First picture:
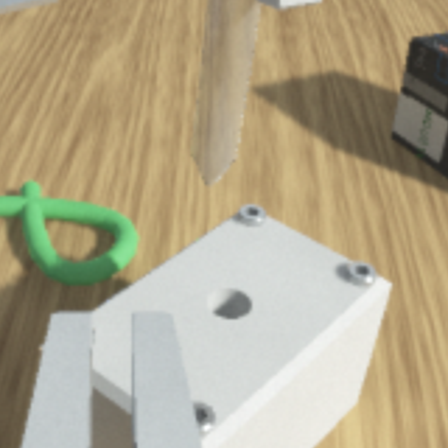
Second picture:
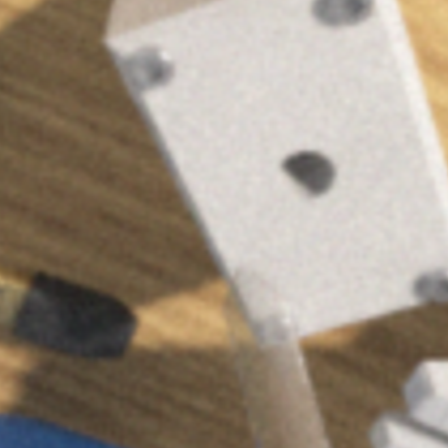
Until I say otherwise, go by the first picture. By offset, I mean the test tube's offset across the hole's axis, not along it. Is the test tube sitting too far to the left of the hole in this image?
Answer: Yes
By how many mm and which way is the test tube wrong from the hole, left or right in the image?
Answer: 6.0 mm left
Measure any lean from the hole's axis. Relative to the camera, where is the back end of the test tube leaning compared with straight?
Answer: Toward the camera
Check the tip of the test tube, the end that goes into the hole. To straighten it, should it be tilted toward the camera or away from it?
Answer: Toward the camera
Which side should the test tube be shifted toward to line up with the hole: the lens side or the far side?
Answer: the lens side
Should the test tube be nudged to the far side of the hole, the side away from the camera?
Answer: No
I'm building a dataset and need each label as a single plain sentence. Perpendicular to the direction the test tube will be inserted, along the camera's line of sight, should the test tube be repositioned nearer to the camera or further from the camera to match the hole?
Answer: It should be repositioned nearer to the camera.
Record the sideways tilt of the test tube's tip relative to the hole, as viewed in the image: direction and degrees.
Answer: Left, 4°
